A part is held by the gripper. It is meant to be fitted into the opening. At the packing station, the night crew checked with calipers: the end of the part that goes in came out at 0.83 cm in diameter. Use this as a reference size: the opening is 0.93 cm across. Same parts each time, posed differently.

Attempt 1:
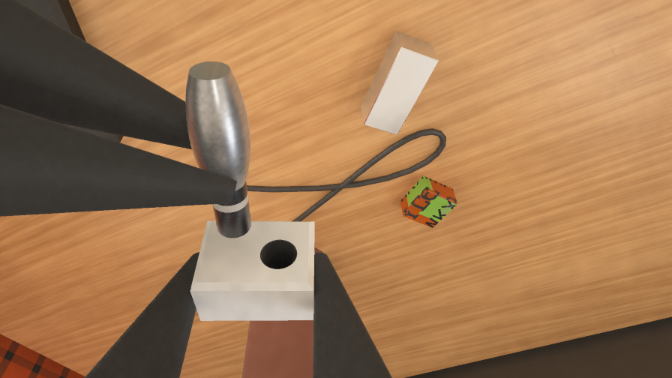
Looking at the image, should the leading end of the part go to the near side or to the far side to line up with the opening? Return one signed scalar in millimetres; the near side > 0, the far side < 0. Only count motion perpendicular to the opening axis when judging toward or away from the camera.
3.0
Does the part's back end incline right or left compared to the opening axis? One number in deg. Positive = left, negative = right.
-1
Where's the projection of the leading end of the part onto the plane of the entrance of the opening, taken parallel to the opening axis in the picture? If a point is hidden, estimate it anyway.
x=239, y=251

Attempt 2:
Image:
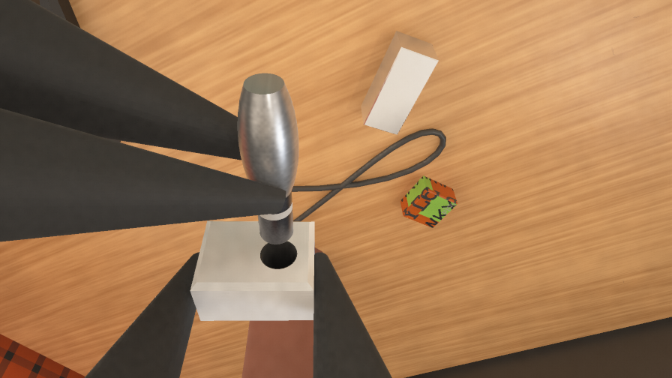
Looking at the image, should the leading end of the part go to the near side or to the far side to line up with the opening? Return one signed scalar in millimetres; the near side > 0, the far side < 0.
0.0
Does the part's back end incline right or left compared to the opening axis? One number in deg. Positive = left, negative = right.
0
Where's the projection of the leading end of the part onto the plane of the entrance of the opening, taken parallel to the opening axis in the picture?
x=278, y=254

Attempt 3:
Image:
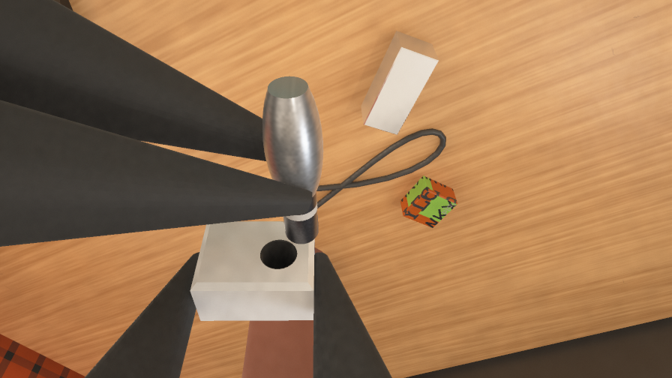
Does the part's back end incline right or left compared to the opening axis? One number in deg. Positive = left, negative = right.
3
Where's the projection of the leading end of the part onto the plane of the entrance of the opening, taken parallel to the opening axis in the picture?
x=302, y=252

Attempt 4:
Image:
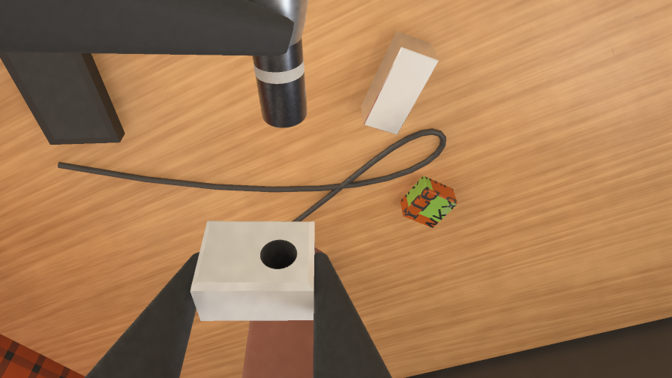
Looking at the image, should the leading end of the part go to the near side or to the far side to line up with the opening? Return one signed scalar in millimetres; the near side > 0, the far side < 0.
-4.2
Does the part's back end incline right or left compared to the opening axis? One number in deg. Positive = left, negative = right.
3
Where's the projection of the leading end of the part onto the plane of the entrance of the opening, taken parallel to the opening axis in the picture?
x=292, y=265

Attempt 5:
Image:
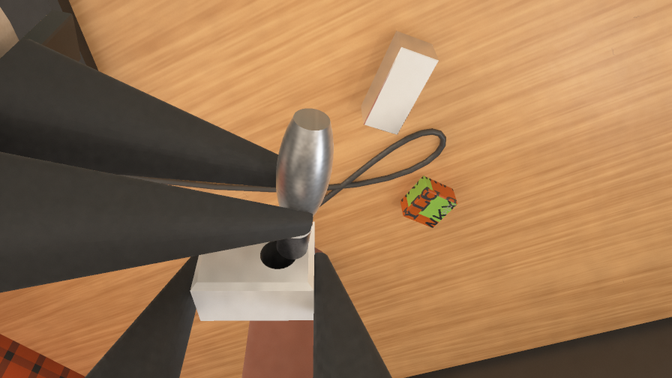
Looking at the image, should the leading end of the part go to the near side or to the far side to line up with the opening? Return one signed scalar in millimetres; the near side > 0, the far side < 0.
1.3
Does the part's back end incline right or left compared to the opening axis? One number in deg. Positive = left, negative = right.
-7
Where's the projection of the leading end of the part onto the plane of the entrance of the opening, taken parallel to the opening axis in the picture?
x=292, y=248

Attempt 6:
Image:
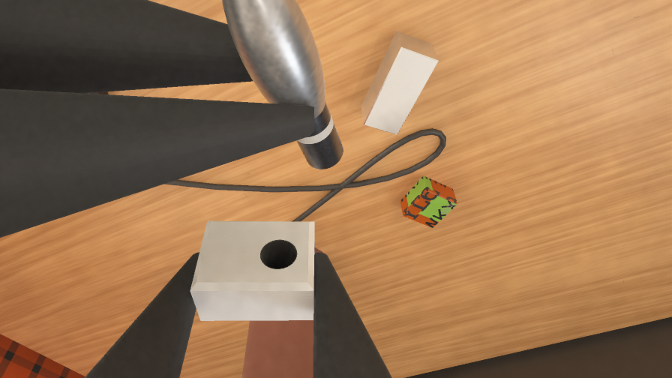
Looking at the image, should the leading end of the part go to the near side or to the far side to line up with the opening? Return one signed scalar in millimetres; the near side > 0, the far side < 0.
1.0
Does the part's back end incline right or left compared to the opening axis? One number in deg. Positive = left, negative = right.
17
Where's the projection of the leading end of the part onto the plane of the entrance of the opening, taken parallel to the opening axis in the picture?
x=322, y=249

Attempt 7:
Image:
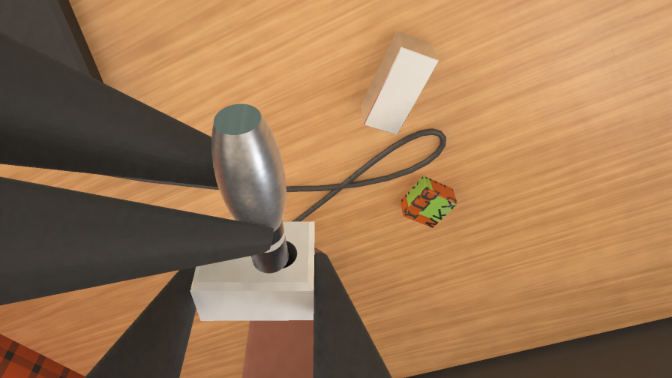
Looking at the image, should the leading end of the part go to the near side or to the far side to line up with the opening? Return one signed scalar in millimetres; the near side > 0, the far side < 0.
-9.5
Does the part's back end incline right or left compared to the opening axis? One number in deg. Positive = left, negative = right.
4
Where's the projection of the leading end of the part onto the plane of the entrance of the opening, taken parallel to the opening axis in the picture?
x=273, y=285

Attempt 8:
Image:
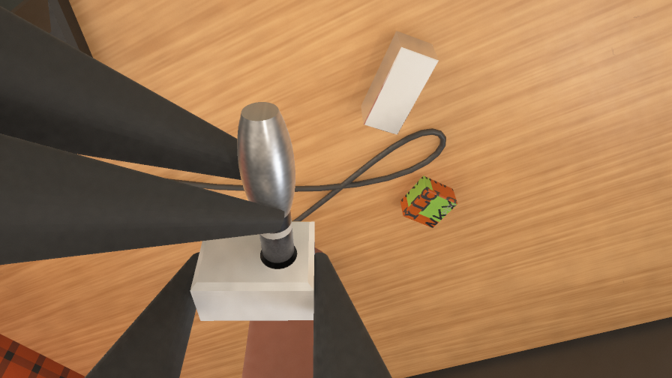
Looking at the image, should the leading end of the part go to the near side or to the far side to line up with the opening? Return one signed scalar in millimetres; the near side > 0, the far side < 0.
0.0
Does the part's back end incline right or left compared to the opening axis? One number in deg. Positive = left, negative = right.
2
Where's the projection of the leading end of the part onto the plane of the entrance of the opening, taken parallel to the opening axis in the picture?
x=278, y=254
